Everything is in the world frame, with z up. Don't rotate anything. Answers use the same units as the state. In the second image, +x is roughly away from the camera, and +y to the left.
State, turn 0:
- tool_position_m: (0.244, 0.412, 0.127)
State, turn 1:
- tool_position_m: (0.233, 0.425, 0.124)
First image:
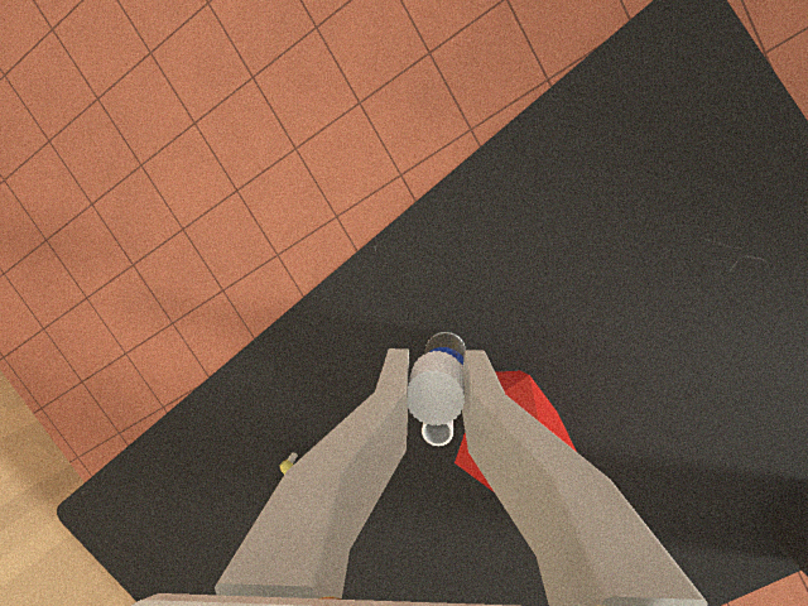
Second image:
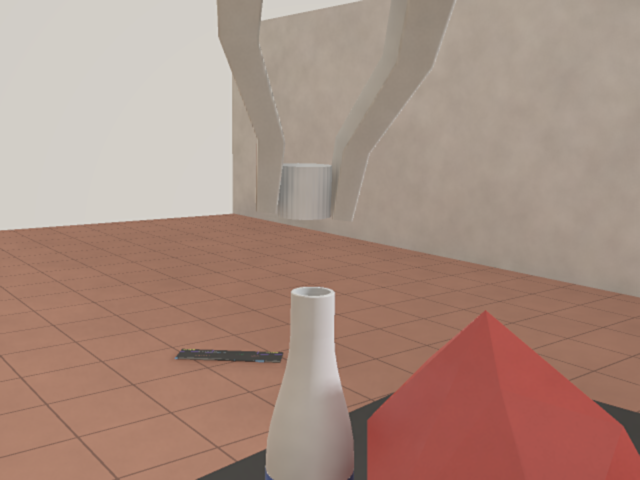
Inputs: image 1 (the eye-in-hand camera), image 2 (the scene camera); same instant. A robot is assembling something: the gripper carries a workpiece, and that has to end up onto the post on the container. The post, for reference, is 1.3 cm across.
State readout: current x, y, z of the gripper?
(0.233, 0.425, 0.124)
